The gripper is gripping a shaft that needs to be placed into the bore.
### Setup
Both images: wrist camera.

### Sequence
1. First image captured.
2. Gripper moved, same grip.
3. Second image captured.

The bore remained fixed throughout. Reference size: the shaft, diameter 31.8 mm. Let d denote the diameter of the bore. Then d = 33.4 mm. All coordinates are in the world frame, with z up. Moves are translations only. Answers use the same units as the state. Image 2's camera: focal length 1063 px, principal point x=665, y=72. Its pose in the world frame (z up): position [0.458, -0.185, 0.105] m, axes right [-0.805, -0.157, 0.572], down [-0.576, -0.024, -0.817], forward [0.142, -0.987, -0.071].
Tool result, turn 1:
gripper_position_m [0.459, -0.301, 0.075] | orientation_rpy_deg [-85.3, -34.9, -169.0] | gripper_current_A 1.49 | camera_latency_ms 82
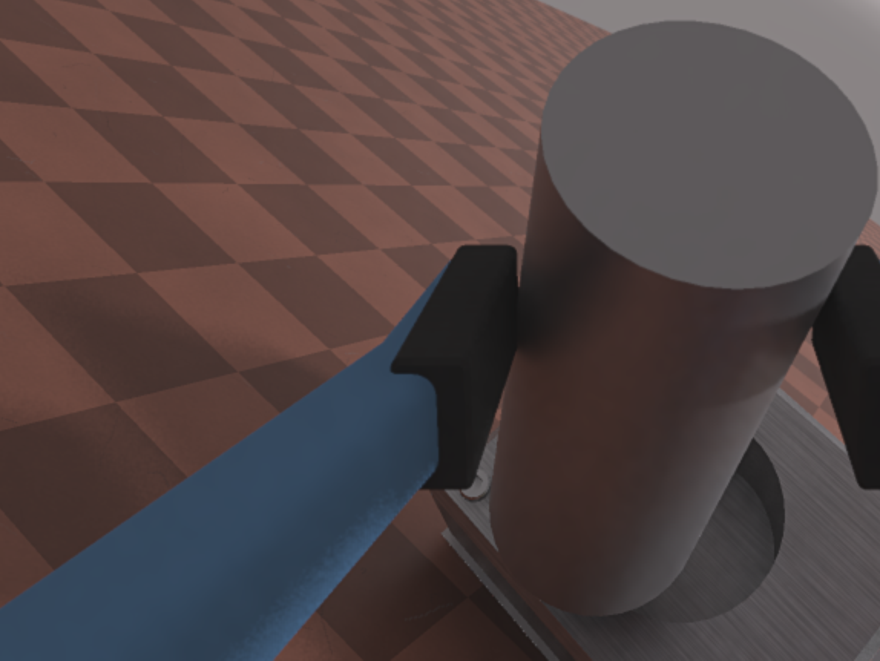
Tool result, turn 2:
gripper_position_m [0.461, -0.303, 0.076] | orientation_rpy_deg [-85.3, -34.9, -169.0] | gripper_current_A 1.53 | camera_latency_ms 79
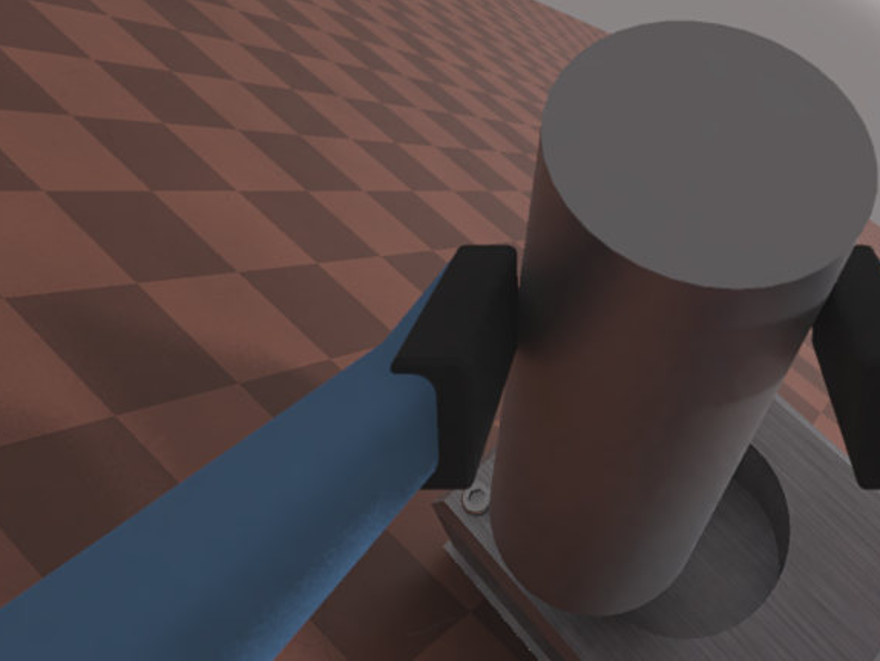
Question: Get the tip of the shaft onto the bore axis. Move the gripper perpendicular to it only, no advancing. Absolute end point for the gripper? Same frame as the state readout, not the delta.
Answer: [0.450, -0.305, 0.084]
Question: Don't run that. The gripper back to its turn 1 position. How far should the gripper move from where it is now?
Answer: [-0.002, 0.002, -0.001]
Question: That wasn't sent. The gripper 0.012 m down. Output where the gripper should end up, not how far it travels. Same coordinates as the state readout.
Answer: [0.461, -0.303, 0.064]
